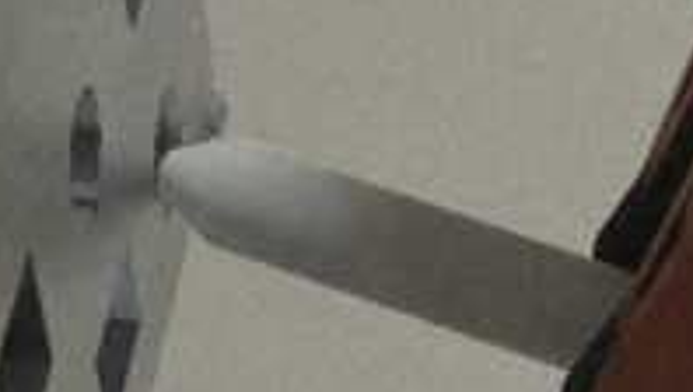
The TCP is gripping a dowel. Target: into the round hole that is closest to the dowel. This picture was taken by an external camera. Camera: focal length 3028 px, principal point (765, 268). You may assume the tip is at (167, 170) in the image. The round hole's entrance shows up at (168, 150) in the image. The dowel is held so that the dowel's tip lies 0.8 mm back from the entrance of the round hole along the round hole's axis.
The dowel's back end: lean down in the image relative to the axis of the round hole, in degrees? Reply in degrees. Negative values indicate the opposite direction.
15
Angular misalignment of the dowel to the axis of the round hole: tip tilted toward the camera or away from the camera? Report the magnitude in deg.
away, 9 degrees
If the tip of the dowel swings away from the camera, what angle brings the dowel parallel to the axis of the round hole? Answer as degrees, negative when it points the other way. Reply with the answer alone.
-9
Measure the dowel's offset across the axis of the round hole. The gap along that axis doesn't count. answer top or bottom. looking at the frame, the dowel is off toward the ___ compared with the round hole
bottom
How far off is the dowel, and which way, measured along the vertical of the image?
1.9 mm toward the bottom
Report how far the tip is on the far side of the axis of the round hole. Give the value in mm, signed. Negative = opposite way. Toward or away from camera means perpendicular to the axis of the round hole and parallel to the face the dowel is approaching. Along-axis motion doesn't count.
-3.8
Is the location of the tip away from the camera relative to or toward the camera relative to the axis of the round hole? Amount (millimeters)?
toward, 3.8 mm
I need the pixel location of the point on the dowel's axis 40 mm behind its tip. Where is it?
(561, 308)
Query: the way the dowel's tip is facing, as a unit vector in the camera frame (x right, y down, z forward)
[-0.94, -0.32, 0.14]
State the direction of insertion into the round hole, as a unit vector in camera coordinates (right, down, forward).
[-1.00, -0.06, 0.00]
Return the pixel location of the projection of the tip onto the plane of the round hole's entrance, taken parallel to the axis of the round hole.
(158, 169)
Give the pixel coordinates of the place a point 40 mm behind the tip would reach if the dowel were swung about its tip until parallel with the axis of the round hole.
(591, 196)
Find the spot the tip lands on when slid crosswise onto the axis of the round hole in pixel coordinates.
(176, 150)
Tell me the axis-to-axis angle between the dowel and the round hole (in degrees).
17 degrees
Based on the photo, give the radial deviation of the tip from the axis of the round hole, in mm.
4.3 mm
